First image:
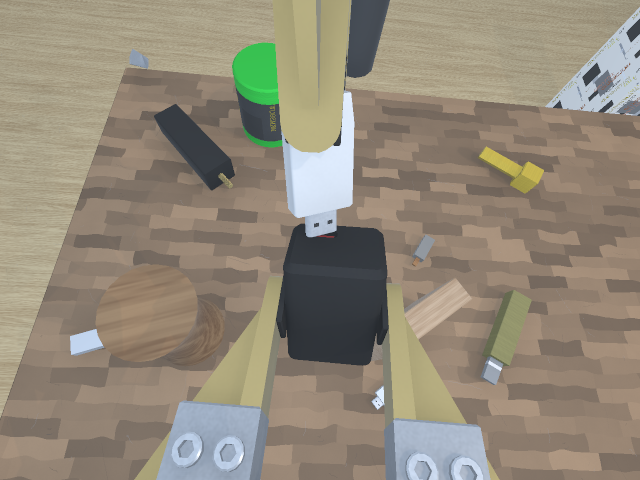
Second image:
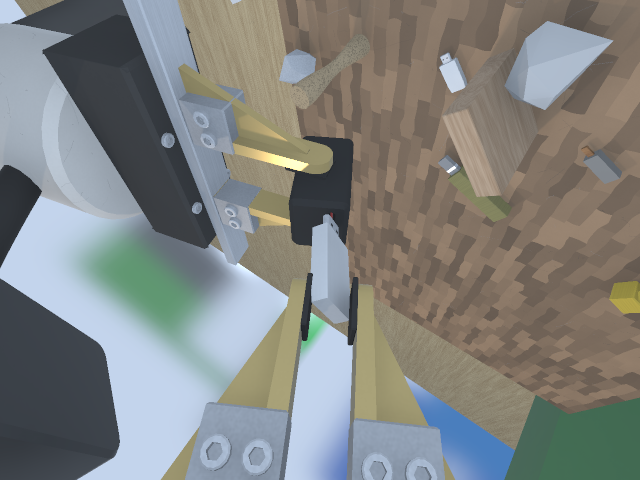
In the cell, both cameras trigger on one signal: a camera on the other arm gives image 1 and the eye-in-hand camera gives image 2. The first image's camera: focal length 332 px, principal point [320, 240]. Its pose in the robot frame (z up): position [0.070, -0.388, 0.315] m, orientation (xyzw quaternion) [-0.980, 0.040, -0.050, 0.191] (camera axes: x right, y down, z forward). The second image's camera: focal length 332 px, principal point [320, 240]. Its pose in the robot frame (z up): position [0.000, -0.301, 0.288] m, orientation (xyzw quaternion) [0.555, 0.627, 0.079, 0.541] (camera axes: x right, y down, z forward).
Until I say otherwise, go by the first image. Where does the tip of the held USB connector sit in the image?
[321, 232]

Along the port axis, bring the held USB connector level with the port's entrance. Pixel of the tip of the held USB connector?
[321, 233]

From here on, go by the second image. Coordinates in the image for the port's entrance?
[330, 221]

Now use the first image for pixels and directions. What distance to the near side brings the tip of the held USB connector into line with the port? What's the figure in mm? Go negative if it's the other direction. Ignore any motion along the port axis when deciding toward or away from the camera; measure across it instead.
0

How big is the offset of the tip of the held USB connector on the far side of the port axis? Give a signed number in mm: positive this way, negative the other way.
0

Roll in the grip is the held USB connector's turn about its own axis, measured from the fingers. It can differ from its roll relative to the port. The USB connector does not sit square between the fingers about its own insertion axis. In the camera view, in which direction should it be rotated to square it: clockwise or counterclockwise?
Clockwise

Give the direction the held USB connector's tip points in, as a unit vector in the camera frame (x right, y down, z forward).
[0.03, 0.85, 0.53]

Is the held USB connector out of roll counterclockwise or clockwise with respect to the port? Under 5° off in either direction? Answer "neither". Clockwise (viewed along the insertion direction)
Counterclockwise

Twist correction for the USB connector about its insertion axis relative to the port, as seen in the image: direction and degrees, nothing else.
clockwise 29°

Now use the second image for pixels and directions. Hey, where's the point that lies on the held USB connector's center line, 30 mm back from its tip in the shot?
[331, 302]

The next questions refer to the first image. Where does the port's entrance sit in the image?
[321, 233]

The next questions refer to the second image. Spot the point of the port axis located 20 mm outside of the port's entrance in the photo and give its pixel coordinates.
[325, 273]

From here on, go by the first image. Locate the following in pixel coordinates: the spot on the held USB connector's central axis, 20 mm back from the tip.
[319, 155]

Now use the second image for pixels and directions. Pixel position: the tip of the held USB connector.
[330, 222]

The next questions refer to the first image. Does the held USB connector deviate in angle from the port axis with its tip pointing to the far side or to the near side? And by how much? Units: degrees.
Near side, 5°

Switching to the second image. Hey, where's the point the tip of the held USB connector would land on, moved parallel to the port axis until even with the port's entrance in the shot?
[330, 221]

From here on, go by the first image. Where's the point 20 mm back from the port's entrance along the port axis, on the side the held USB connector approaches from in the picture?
[323, 159]

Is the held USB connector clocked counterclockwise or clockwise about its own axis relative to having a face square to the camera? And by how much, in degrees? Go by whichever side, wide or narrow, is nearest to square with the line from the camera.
Counterclockwise, 23°

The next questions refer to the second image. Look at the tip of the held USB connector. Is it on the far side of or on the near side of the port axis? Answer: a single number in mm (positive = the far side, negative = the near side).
0
